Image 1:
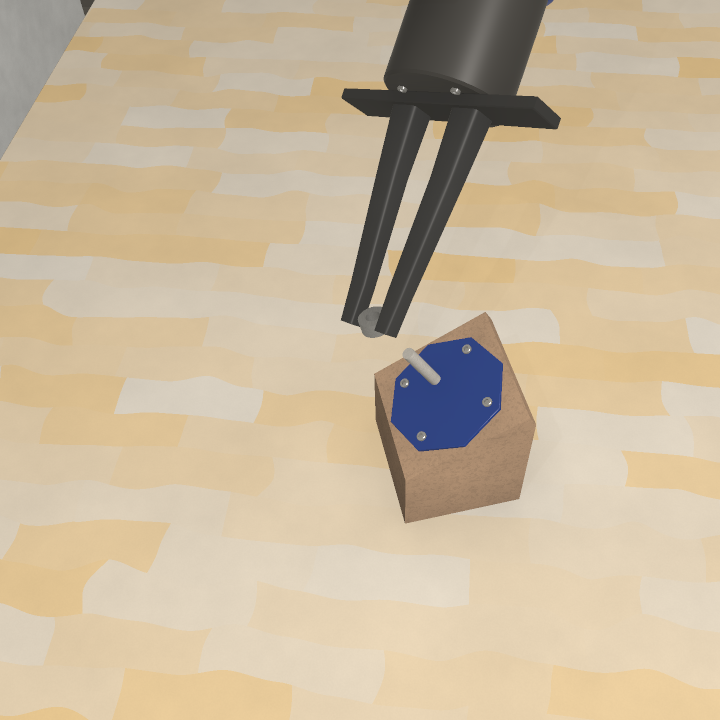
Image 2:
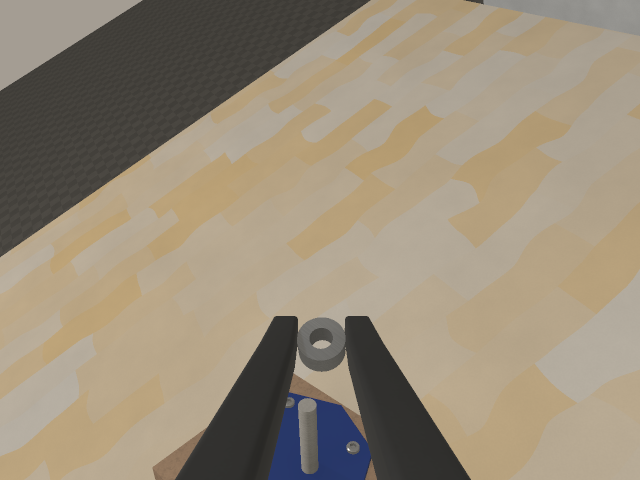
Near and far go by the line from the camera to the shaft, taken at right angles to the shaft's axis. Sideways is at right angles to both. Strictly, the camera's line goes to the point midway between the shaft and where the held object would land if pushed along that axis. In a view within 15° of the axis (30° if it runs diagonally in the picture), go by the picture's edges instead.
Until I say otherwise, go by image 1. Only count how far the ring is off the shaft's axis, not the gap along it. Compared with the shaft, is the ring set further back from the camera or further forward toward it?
Further back

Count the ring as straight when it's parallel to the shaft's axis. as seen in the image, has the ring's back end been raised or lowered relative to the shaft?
it's been raised.
